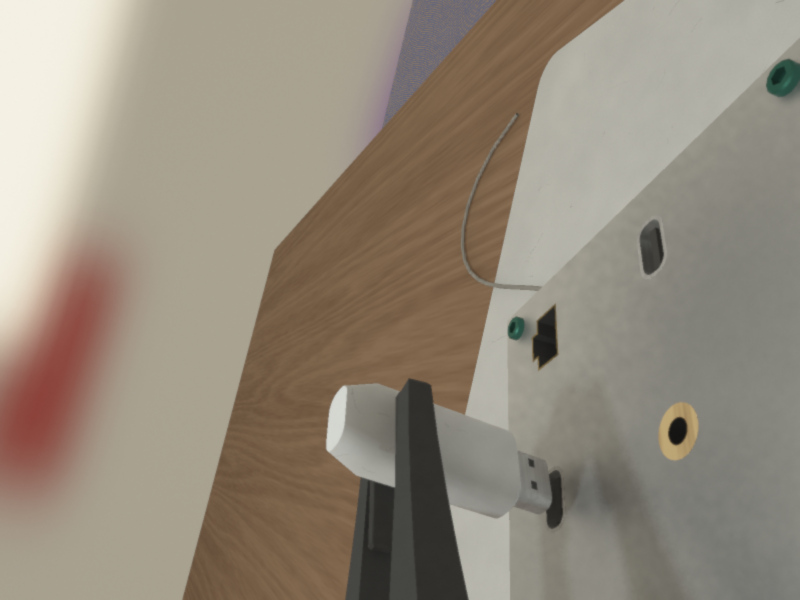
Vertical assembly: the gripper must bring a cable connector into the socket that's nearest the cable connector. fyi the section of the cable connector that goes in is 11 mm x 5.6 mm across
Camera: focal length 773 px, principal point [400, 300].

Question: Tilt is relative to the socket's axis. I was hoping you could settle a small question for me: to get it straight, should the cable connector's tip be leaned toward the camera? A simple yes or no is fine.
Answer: Yes
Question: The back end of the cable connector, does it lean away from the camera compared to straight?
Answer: No
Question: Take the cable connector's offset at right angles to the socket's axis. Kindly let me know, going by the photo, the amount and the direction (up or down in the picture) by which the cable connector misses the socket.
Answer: Up, 1.7 mm
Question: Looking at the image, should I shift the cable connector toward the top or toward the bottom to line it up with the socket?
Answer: Shift it toward the bottom of the image.
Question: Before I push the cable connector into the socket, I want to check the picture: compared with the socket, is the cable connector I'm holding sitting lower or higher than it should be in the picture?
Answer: higher
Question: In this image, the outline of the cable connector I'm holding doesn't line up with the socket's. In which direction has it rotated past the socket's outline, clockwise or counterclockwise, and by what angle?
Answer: Counterclockwise, 11°.
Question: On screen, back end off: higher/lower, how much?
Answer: Higher, 5°
